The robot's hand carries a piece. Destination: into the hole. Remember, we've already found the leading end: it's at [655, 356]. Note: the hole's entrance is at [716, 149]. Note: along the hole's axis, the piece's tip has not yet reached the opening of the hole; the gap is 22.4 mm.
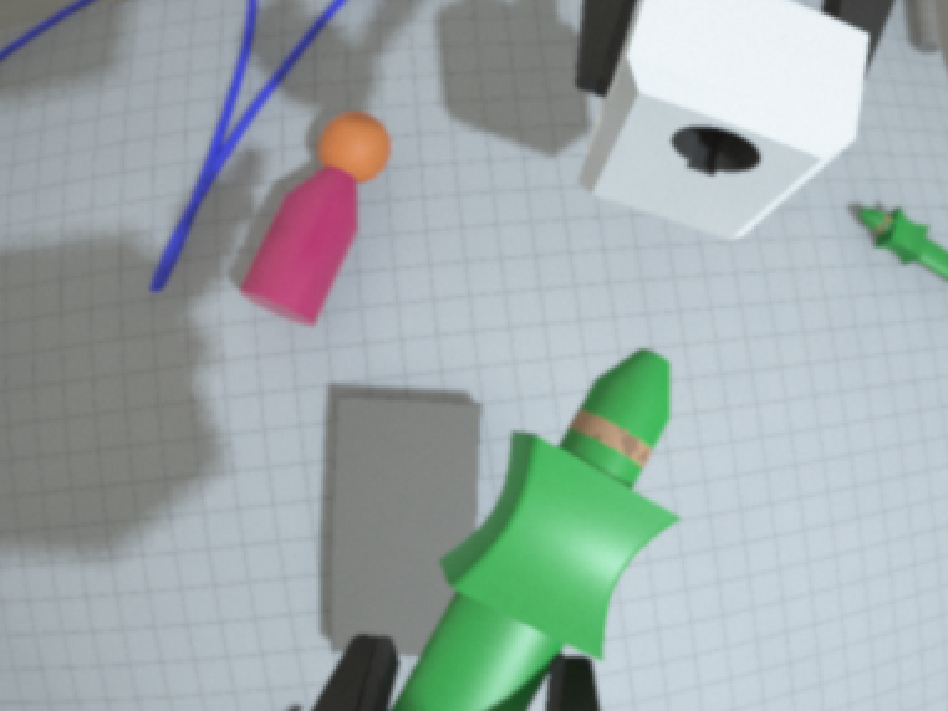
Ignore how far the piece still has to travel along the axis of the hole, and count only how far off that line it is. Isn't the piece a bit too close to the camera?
No
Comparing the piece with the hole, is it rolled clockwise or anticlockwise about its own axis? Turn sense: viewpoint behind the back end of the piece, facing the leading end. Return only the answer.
clockwise
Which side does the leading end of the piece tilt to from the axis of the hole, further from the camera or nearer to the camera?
further
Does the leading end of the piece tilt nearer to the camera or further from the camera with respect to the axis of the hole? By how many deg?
2 degrees further
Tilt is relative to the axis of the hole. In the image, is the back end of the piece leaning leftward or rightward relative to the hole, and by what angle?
Leftward, 14°
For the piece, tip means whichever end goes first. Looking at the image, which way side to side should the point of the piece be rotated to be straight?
Left
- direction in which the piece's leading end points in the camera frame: [0.48, -0.86, 0.17]
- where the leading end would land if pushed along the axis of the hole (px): [703, 163]
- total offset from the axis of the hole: 4 mm
